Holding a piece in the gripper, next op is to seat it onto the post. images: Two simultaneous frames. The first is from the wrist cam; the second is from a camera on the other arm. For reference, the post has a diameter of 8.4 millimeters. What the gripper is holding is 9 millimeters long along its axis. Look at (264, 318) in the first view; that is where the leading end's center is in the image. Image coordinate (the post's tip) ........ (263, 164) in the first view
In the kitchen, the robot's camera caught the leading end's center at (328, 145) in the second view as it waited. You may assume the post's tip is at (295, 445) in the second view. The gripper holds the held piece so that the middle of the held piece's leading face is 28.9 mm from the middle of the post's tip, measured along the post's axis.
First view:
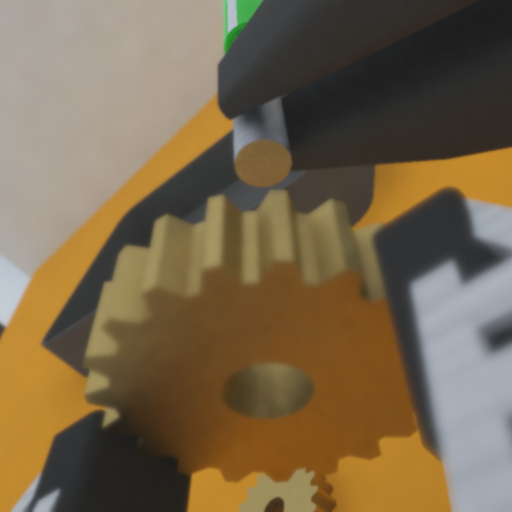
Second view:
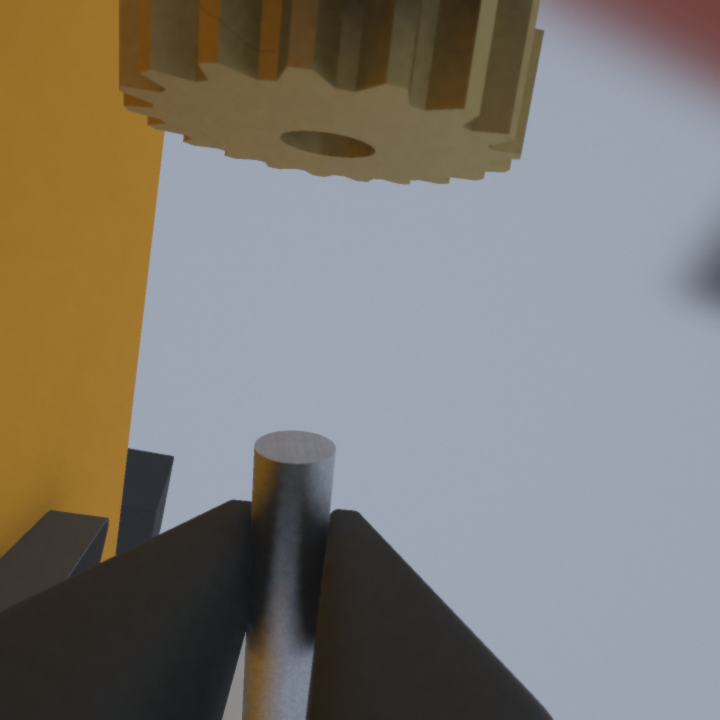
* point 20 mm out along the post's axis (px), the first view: (272, 260)
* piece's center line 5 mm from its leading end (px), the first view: (266, 358)
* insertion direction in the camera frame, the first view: [-0.06, -0.60, 0.80]
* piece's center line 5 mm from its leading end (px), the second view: (334, 83)
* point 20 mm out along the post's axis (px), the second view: (309, 245)
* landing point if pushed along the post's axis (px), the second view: (305, 442)
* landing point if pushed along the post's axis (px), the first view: (253, 163)
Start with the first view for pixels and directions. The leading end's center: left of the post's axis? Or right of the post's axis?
left
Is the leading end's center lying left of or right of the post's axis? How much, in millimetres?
1.4 mm left
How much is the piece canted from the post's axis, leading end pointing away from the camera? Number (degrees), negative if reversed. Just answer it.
1
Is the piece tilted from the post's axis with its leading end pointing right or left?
right
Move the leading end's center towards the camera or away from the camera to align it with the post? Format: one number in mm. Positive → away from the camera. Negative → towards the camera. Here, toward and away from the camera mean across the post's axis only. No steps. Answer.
0.3
